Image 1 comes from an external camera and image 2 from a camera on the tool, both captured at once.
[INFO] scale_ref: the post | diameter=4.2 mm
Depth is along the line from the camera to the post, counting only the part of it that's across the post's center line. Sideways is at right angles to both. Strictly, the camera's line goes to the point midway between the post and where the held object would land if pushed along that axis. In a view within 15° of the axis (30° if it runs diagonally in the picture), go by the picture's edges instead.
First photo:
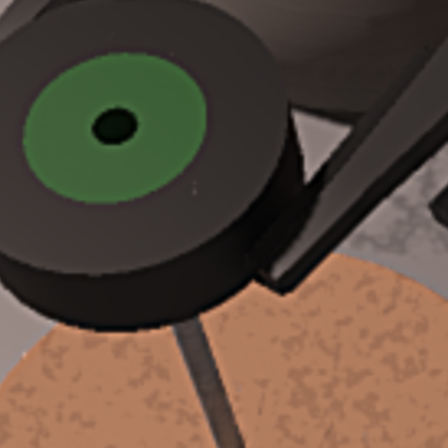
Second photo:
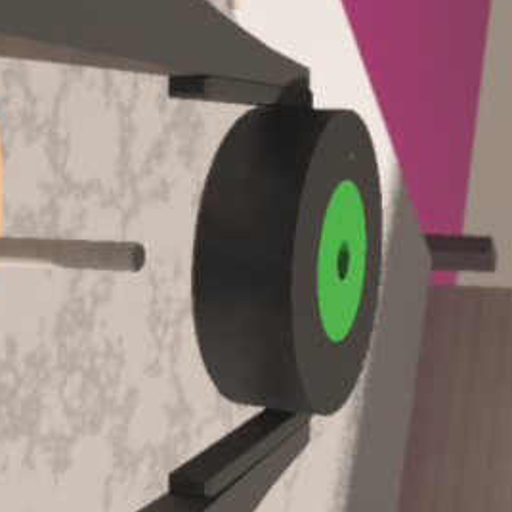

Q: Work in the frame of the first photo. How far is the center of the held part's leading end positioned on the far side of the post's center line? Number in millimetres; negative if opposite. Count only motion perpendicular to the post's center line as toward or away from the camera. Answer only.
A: -1

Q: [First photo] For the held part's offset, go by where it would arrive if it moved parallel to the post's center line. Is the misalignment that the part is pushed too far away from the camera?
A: No

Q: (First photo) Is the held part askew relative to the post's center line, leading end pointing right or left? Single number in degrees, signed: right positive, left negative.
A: 1.2

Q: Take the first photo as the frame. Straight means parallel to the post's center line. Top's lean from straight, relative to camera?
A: 1.9° away from the camera.

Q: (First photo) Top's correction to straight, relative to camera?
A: 1.9° toward the camera.
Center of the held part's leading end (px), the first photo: [142, 193]
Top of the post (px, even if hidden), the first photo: [163, 263]
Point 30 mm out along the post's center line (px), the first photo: [111, 122]
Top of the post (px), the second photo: [139, 257]
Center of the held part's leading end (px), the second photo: [251, 253]
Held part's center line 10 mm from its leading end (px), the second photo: [321, 258]
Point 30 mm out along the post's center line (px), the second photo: [342, 265]
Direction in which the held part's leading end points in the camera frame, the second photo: [-0.94, -0.04, 0.35]
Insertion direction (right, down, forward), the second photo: [-0.94, 0.00, 0.35]
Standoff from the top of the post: 17 mm
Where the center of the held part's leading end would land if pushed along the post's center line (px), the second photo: [140, 248]
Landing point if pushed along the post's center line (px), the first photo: [169, 269]
